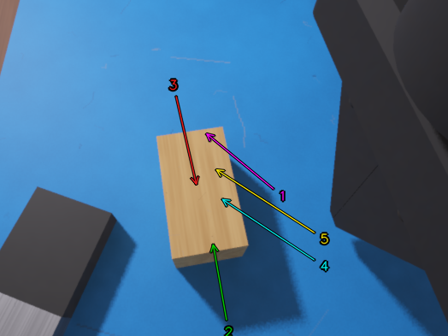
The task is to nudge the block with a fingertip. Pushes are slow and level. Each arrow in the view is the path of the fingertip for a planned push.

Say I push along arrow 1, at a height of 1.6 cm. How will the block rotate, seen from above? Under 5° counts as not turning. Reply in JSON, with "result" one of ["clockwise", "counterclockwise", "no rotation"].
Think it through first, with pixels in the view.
The push goes from (273, 188) to (206, 133).
In the view, it goes mostly left.
The center of mass is at (199, 196).
The push's line passes above the center of mass.
Pushing left, above the center of mass, turns it counterclockwise.
Answer: {"result": "counterclockwise"}
